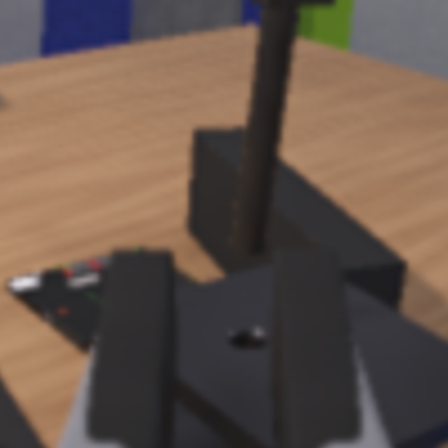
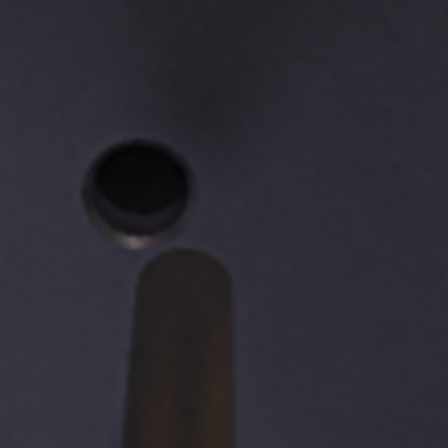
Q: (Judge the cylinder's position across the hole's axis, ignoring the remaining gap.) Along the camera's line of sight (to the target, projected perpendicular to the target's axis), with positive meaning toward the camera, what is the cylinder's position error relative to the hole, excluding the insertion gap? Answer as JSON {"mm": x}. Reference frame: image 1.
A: {"mm": -3.9}

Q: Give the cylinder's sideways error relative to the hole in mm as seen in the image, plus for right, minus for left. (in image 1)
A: -1.8 mm

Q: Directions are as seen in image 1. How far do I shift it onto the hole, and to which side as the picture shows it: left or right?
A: 1.8 mm to the right

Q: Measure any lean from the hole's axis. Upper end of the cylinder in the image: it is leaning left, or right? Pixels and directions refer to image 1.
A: right

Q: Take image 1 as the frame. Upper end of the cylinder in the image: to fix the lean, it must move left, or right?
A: left

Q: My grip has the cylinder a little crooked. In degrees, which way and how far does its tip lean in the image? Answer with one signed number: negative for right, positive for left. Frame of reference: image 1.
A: 2°
